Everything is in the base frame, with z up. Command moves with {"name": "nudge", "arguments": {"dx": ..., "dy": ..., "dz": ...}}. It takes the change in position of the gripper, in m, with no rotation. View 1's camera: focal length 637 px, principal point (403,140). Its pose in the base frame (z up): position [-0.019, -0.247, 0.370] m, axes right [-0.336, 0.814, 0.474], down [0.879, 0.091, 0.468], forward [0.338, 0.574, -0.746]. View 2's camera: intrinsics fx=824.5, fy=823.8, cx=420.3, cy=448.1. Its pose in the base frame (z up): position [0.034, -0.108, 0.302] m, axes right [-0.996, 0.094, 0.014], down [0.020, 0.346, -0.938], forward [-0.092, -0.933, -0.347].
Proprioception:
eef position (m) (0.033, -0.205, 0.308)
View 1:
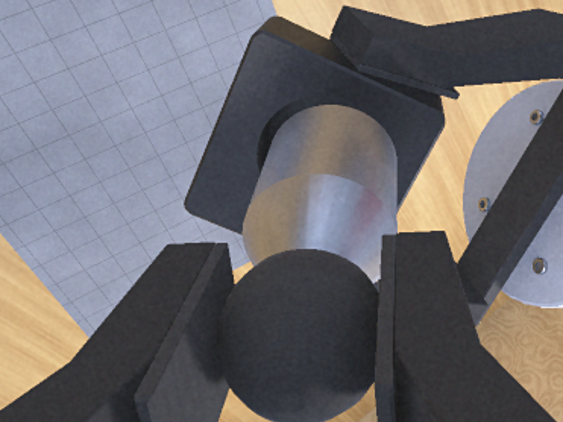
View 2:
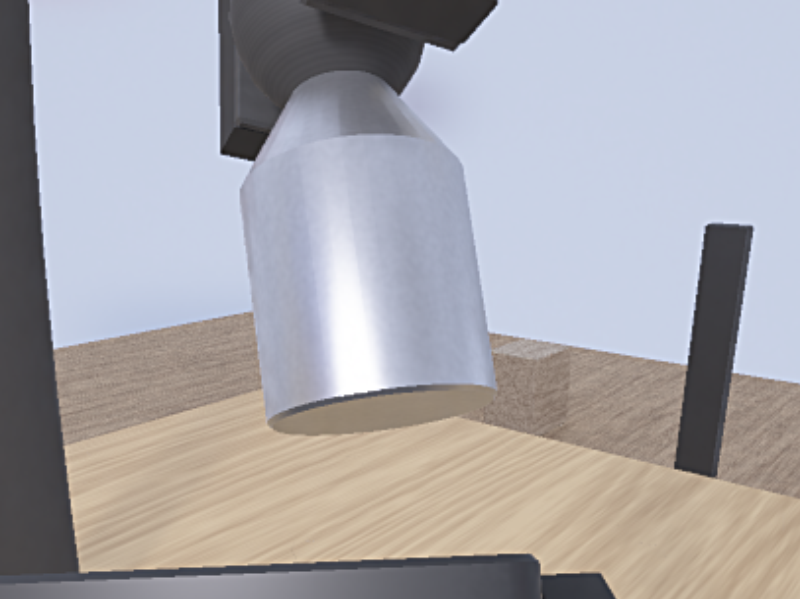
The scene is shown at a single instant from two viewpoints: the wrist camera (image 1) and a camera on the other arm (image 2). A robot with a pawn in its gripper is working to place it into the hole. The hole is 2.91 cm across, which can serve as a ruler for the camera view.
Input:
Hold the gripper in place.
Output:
{"name": "nudge", "arguments": {"dx": 0.000, "dy": 0.000, "dz": 0.000}}
